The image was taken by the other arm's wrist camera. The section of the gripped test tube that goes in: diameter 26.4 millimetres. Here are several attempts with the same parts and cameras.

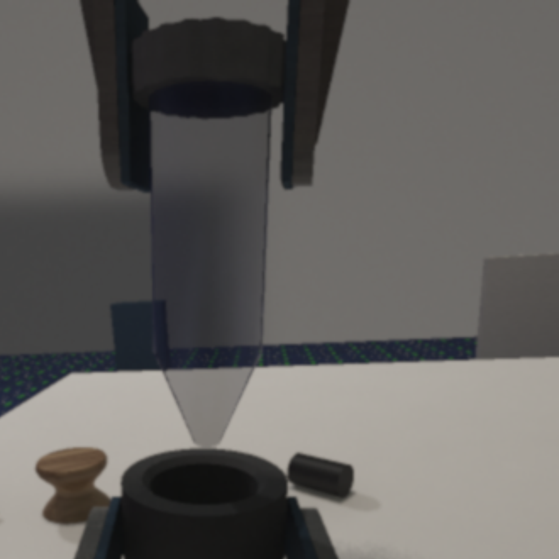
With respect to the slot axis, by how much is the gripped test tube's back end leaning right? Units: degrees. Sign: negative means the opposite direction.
0
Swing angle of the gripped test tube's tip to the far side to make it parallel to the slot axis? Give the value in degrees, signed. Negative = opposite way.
0
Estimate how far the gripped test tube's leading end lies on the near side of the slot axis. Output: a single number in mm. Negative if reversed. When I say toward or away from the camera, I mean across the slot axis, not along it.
1
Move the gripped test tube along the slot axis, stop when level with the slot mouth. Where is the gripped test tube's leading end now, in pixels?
x=206, y=478
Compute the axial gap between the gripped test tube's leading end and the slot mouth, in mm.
10

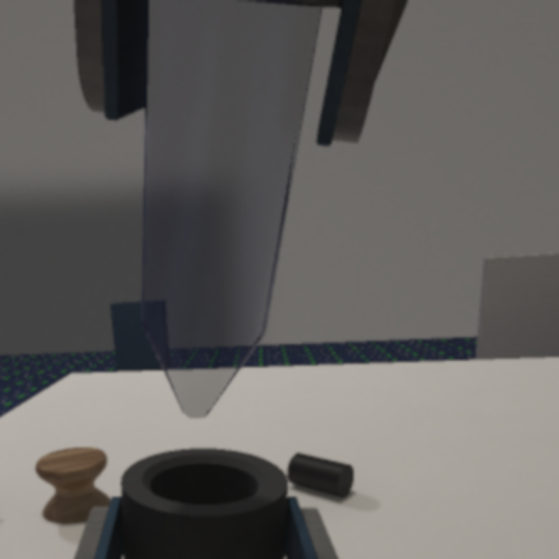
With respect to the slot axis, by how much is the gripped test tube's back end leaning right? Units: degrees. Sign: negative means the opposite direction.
4
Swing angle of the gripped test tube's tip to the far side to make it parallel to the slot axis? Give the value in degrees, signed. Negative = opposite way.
-21
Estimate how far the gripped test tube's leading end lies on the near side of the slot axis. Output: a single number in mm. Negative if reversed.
7
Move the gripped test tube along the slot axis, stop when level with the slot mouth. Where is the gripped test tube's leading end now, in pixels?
x=195, y=488
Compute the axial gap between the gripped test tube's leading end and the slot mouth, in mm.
20
